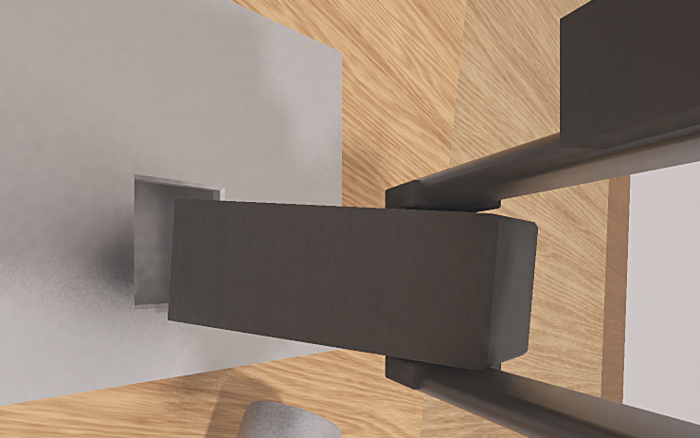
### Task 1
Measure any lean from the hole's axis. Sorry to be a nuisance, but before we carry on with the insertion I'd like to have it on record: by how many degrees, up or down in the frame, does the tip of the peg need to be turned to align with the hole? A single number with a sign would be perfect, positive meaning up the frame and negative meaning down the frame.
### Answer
-5°
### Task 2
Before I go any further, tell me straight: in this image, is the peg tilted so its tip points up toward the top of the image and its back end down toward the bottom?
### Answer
Yes
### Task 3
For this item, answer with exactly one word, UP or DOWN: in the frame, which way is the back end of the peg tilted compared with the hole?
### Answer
DOWN
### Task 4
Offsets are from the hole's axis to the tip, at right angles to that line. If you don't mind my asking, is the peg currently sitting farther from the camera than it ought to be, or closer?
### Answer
closer
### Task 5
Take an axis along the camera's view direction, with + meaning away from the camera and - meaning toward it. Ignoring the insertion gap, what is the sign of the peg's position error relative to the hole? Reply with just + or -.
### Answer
-
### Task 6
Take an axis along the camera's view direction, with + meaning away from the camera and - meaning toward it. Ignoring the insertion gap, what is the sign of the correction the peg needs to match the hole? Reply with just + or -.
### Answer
+
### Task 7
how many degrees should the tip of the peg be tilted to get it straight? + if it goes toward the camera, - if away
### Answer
-2°
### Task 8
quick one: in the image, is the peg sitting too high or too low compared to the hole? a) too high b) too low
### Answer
b
